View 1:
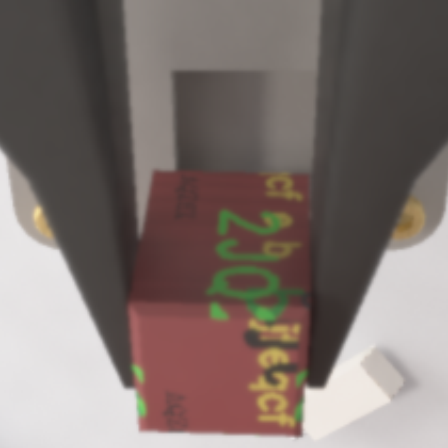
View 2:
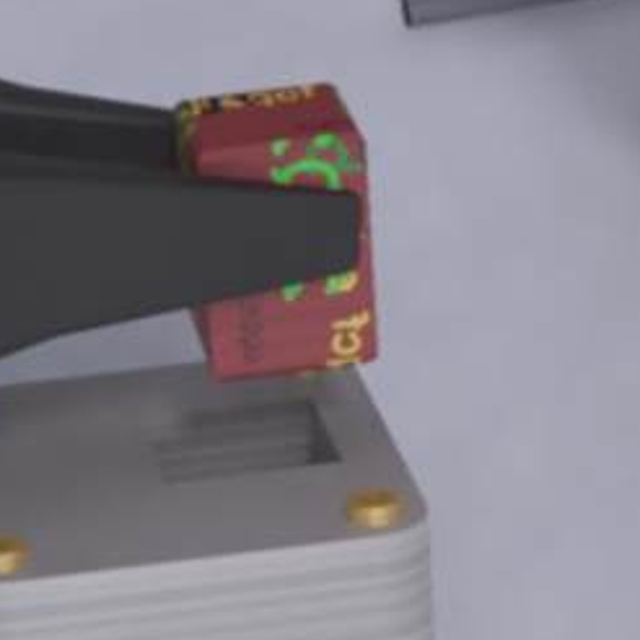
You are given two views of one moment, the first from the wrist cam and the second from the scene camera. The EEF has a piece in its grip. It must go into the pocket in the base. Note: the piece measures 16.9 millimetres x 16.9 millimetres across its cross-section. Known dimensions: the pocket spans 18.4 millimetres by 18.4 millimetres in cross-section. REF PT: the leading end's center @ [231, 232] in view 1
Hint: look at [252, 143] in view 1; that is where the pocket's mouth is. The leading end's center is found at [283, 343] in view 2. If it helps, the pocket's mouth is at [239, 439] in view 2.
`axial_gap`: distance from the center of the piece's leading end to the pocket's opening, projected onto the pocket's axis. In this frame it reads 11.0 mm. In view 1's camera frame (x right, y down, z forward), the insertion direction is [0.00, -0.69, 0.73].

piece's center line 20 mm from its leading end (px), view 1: [222, 346]
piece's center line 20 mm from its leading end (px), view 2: [270, 162]
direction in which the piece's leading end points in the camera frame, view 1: [0.05, -0.68, 0.73]
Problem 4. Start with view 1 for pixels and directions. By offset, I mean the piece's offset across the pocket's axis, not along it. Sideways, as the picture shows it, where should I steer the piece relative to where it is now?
Further right
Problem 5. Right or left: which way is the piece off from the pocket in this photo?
It's off to the left.
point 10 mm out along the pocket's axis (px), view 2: [233, 350]
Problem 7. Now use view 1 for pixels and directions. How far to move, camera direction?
5 mm toward the camera.
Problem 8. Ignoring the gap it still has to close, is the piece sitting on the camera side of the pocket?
No
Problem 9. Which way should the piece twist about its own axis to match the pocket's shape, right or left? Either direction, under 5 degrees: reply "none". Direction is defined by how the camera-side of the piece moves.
none
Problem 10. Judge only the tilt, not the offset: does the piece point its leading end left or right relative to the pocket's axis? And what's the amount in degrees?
right, 3 degrees
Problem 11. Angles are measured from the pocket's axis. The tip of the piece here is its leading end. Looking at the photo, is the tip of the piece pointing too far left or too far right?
It's pointing too far right.
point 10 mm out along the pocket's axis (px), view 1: [253, 190]
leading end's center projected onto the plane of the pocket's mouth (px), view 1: [231, 179]
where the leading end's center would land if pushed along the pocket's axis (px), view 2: [290, 442]
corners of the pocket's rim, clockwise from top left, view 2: [140, 418], [311, 397], [342, 461], [164, 483]
